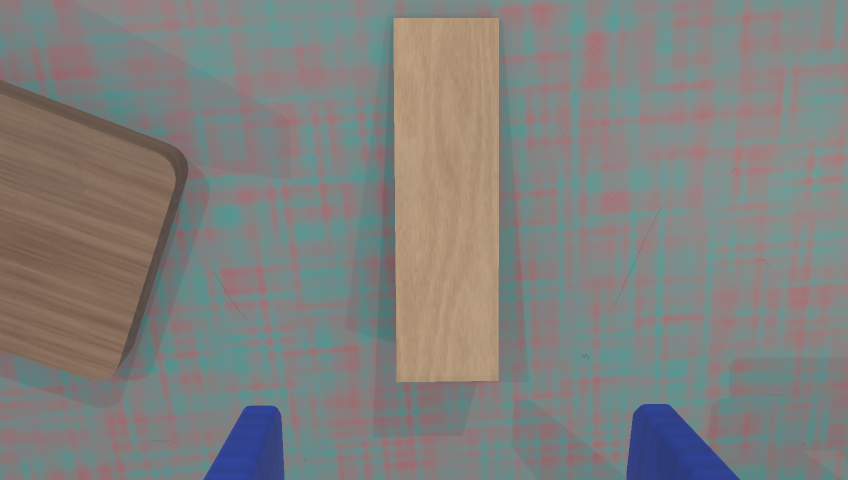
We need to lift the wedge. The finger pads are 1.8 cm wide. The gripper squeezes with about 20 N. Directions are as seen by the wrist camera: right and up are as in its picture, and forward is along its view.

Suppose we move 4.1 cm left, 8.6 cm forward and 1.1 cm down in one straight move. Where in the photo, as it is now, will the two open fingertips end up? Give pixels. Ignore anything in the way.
(197, 399) and (405, 399)

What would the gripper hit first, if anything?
Nothing

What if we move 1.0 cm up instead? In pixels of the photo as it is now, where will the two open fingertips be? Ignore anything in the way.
(283, 390) and (629, 388)

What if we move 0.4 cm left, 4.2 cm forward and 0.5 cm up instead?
(299, 375) and (559, 374)

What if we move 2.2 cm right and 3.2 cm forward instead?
(413, 405) and (689, 404)
